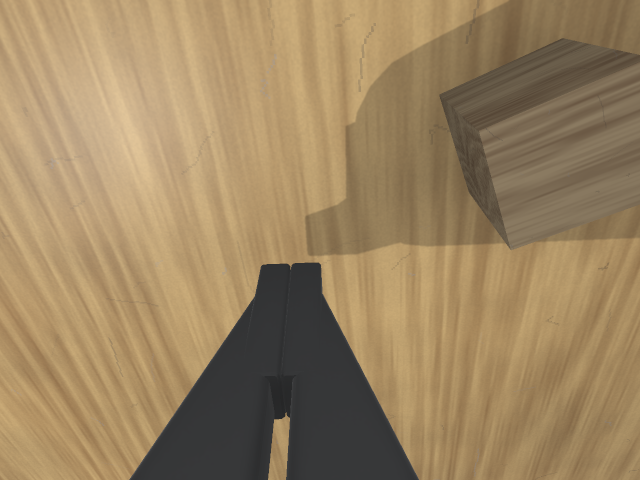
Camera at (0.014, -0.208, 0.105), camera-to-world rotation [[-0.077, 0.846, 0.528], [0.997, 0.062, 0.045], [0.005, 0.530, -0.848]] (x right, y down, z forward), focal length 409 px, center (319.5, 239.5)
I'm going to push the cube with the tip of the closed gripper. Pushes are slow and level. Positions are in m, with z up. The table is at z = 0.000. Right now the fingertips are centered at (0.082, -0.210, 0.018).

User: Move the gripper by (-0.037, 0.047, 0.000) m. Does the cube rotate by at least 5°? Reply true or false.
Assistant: false
